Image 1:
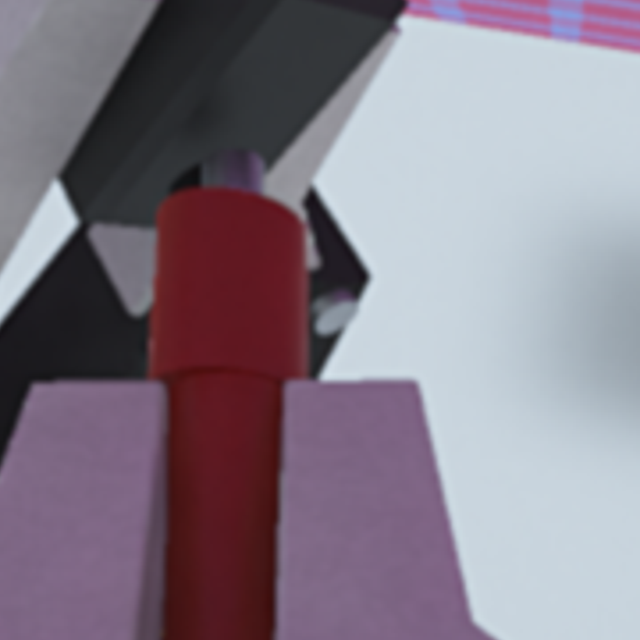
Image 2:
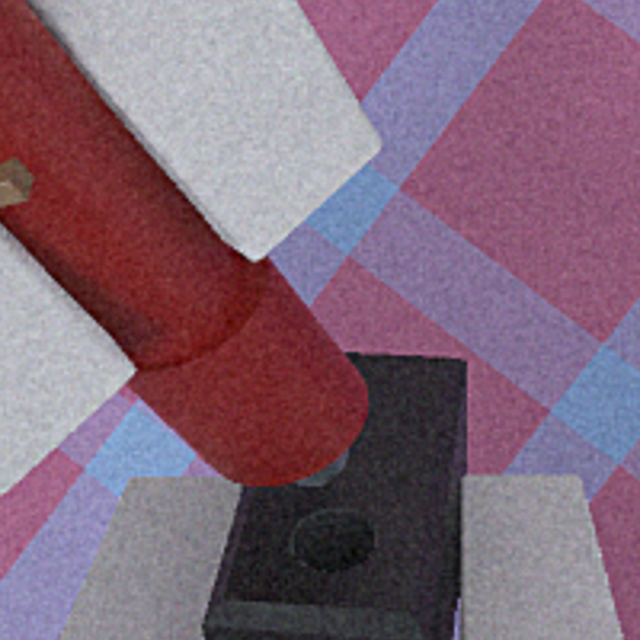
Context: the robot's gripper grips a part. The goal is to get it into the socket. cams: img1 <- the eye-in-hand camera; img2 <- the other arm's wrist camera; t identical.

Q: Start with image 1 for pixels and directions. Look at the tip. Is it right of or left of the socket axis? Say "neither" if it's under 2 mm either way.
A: Right

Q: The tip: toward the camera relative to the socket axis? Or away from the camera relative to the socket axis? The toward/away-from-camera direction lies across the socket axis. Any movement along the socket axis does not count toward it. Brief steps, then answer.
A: Image 1: tip at [234, 164], socket at [201, 184]
Image 2: tip at [318, 456], socket at [333, 538]
Let g be the gap along the axis, d the offset away from image 1's camera, and s the offset to the right in image 1
s ≈ 2.7 mm
In image 1 it looks -0.1 mm out along the axis: 0.84 g + 0.54 d - 0.01 s = -0.1
In image 2 it looks 5.2 mm out along the axis: 0.69 g - 0.56 d + 0.47 s = 5.2
Solving: g = 2.5 mm, d = -4.0 mm
So: Toward
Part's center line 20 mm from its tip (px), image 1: [227, 427]
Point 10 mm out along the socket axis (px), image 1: [257, 290]
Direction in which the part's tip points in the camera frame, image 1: [0.00, -0.87, 0.49]
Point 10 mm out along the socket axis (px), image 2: [321, 416]
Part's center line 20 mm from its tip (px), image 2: [155, 276]
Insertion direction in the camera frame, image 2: [0.03, 0.77, 0.64]
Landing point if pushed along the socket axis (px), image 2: [321, 484]
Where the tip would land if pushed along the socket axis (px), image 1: [220, 139]

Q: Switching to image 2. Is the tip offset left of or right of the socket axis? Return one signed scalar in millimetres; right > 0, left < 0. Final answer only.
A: -0.4
